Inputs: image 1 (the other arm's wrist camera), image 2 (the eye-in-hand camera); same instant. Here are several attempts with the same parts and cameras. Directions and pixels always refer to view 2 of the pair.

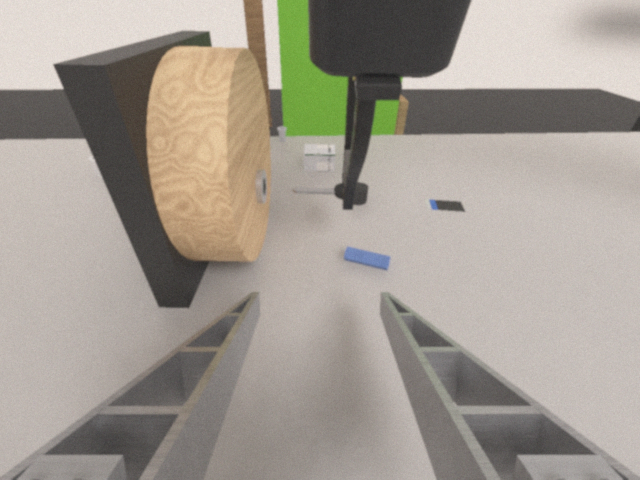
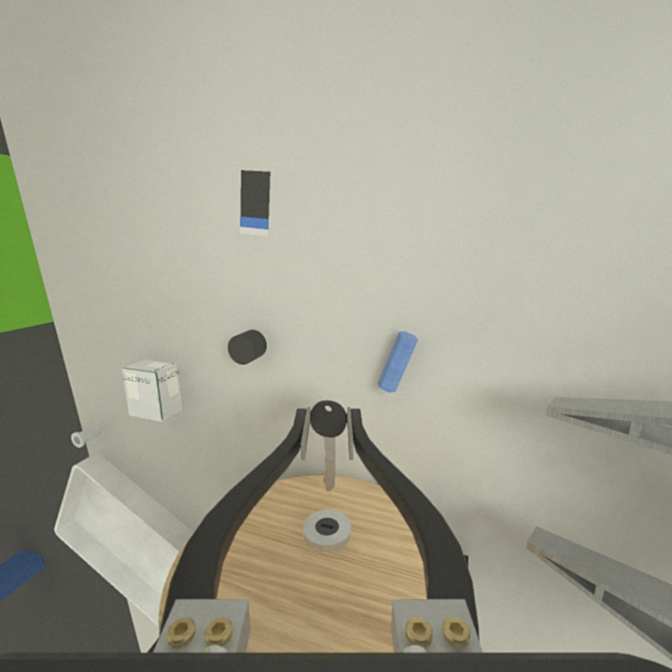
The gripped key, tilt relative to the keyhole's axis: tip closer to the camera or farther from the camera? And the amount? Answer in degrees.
Closer, 1°

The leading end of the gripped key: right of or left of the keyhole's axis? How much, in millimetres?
Right, 0.7 mm

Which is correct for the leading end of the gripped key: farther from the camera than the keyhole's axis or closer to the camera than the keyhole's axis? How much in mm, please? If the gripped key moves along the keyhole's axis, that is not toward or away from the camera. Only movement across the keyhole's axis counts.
Farther, 1.5 mm

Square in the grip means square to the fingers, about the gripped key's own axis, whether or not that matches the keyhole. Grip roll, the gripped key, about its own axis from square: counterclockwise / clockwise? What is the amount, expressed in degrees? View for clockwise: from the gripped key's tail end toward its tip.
Clockwise, 14°
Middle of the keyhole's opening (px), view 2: [327, 526]

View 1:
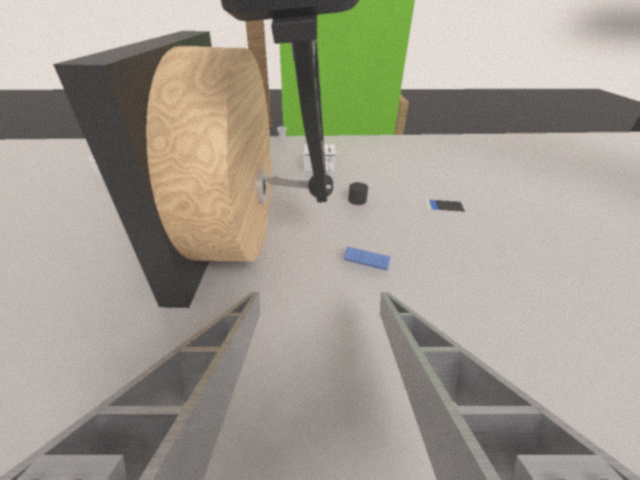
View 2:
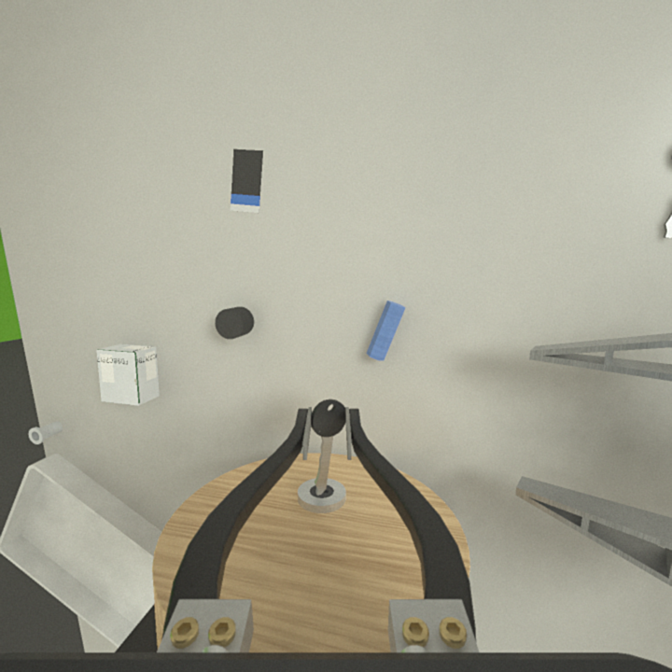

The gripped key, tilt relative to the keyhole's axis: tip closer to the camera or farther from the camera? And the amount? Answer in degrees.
Closer, 2°

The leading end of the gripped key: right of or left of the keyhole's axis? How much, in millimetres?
Left, 1.7 mm

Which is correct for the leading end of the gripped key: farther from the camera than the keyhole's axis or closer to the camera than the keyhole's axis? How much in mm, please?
Closer, 6.1 mm
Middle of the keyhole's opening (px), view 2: [321, 490]

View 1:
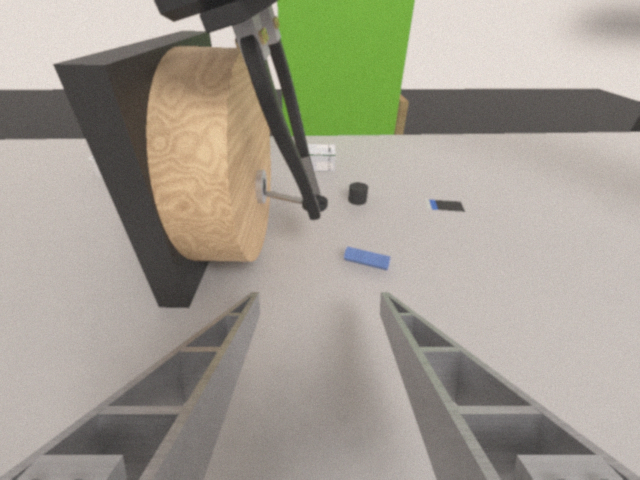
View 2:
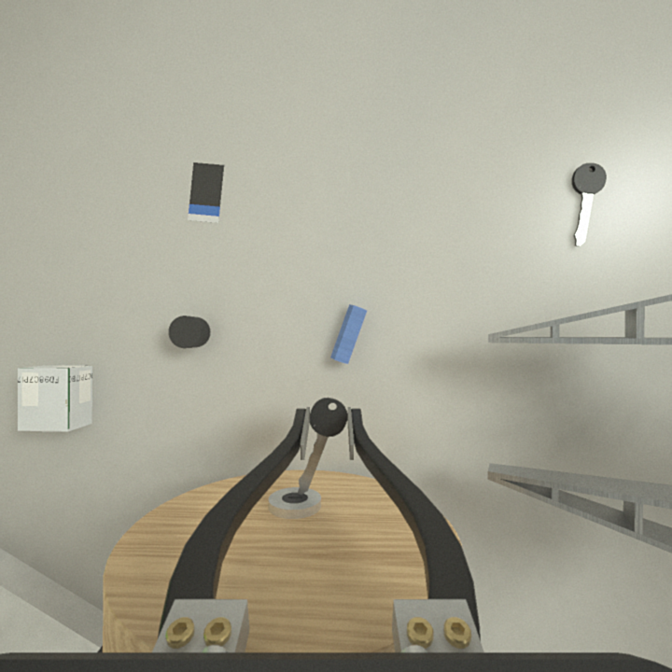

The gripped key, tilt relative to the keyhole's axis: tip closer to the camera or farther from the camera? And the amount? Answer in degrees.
Farther, 3°

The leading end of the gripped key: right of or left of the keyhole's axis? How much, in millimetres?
Right, 2.1 mm

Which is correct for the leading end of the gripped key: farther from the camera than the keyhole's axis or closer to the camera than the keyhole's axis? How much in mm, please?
Farther, 3.8 mm
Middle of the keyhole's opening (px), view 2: [295, 497]
